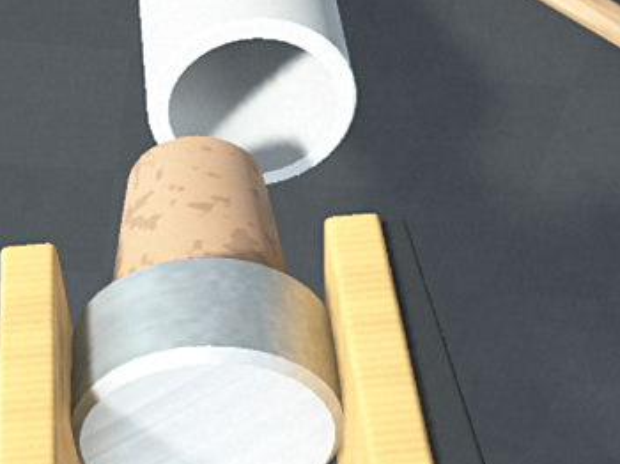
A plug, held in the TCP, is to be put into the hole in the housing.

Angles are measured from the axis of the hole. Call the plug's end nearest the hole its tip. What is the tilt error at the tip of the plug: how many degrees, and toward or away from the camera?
2° toward the camera

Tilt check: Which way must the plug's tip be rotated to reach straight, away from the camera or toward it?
The tip must be rotated 2° away from the camera.

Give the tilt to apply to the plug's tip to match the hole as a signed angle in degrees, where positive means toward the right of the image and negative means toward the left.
-2°

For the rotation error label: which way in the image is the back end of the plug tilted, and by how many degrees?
Left, 2°

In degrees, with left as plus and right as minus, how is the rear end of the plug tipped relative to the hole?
+2°

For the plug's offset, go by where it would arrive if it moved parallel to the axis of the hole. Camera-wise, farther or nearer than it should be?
Farther

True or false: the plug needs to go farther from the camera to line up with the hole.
False

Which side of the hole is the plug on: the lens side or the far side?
the far side

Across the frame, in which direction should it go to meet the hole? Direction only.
right

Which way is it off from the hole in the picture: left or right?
Left

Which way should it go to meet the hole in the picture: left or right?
Right
